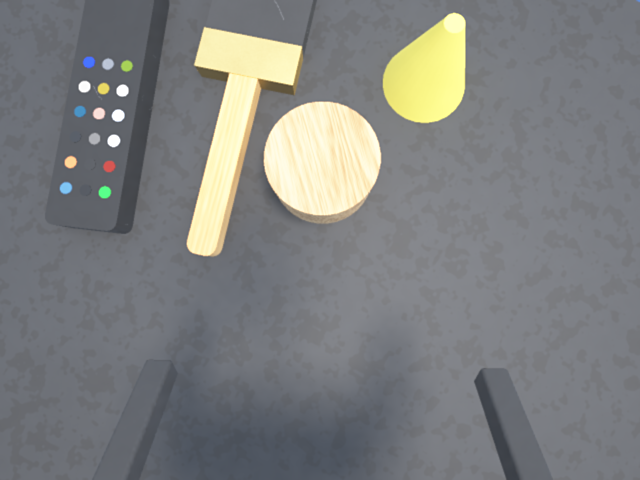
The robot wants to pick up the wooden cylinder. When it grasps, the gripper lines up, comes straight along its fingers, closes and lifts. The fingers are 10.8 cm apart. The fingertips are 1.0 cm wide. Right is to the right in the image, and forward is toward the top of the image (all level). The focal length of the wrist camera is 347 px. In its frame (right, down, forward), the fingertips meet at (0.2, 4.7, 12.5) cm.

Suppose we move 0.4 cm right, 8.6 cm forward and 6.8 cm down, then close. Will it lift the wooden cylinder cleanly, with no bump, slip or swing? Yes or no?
Yes

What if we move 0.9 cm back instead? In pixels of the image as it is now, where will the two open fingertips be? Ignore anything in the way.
(174, 392) and (477, 401)

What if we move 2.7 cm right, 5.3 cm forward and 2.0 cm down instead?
(262, 228) and (515, 233)

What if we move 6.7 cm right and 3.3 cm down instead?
(354, 347) and (596, 353)
